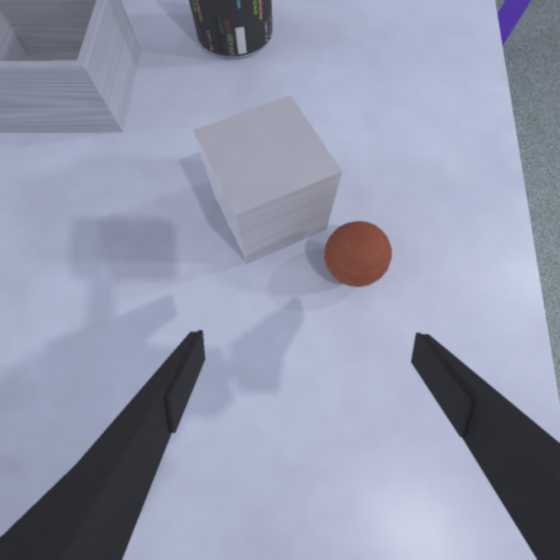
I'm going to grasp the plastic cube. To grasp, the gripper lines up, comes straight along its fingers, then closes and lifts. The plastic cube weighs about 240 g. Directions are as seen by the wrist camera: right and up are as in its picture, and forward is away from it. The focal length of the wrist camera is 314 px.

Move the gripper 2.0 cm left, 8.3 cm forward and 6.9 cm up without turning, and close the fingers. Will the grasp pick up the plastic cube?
No.
